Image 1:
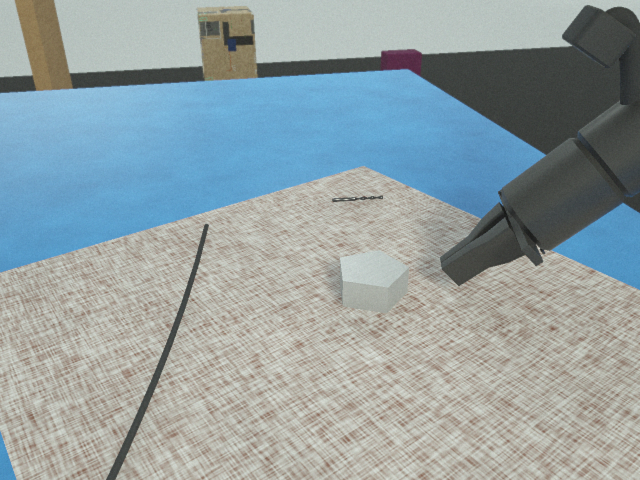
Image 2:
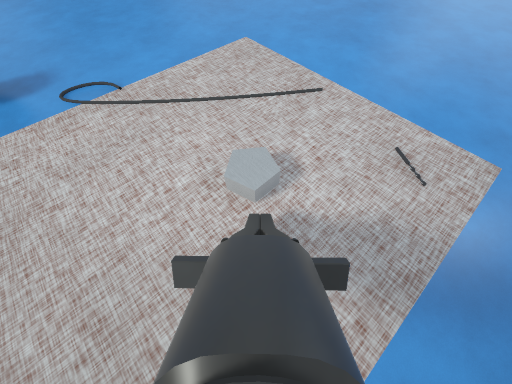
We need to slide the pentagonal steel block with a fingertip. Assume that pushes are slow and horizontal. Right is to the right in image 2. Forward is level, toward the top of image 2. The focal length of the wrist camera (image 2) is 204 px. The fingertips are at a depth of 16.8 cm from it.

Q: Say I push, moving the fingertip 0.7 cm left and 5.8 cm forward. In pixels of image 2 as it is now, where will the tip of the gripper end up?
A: (252, 169)

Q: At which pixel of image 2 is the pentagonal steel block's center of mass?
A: (251, 172)

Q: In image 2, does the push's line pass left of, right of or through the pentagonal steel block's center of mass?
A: Through it

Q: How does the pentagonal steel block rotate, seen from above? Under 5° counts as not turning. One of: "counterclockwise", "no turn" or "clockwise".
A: no turn

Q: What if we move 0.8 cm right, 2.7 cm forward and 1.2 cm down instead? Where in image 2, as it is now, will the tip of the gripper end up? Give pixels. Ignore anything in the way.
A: (268, 203)

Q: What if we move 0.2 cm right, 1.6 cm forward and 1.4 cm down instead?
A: (261, 215)

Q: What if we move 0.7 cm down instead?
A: (259, 228)

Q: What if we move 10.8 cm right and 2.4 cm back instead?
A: (403, 253)

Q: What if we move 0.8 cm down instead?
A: (259, 229)

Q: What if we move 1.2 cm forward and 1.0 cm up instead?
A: (259, 206)

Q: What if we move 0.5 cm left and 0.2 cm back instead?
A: (253, 227)

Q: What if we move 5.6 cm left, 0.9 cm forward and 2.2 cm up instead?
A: (185, 203)
